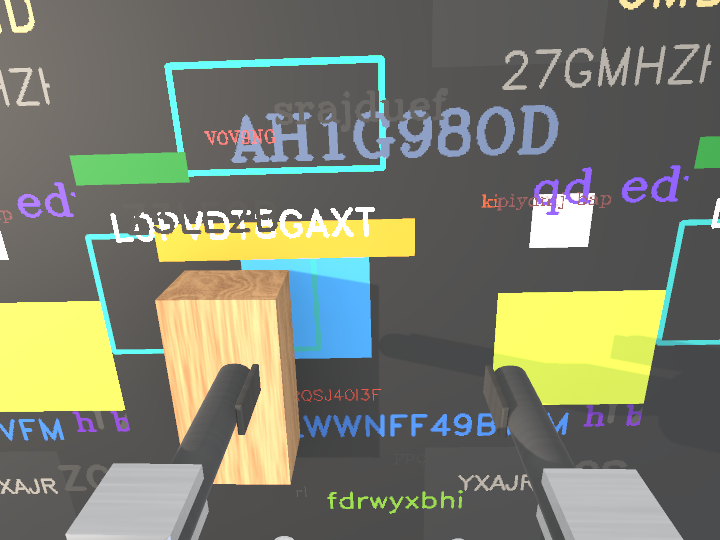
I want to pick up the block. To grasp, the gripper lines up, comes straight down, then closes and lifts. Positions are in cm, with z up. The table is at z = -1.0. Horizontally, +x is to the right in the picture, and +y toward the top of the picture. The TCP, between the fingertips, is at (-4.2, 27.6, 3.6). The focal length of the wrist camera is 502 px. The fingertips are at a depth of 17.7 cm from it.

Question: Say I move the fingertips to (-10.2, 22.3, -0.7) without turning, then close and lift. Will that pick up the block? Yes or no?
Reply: Yes
